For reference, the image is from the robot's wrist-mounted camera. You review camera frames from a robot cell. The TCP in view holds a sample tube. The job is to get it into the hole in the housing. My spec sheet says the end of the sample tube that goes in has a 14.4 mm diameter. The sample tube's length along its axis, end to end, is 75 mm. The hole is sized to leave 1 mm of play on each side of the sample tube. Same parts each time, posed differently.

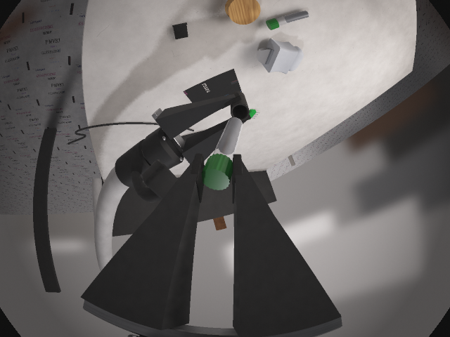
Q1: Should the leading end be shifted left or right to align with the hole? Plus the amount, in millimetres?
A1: Right, 6 mm
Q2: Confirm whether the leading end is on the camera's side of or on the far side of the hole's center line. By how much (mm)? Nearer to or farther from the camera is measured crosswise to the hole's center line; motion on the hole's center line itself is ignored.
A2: Far side, 1 mm

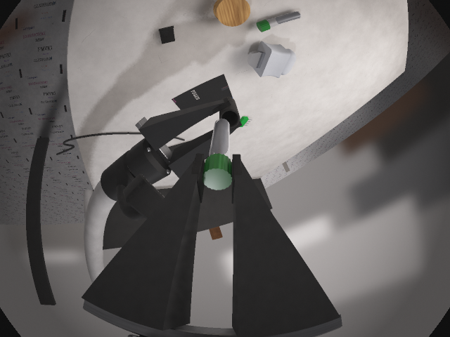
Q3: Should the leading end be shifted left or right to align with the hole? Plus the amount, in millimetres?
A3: Right, 8 mm
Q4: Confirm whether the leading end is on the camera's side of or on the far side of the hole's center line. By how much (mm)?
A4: Far side, 3 mm

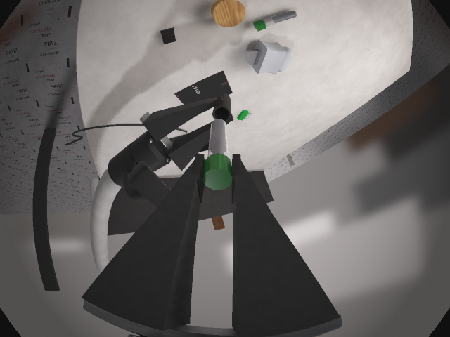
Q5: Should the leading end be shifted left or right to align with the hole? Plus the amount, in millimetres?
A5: Right, 2 mm
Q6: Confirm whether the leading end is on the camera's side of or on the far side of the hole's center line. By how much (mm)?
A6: 0 mm

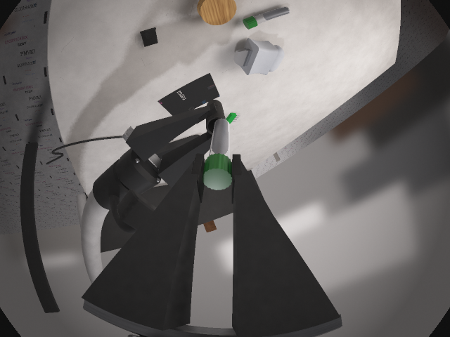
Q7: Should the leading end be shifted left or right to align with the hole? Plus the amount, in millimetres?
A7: Left, 5 mm
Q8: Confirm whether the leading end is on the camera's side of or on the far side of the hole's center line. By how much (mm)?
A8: Camera's side, 1 mm
